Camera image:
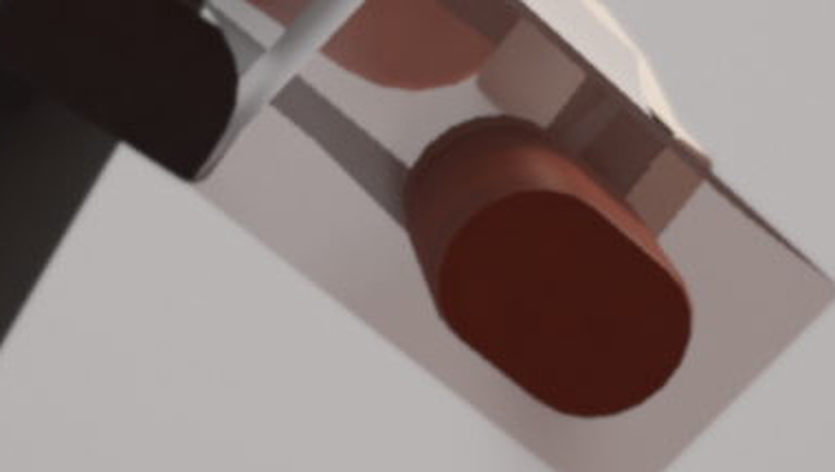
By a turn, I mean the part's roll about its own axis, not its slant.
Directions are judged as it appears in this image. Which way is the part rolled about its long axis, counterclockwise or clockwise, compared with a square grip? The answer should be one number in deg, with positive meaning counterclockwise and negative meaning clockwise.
-5
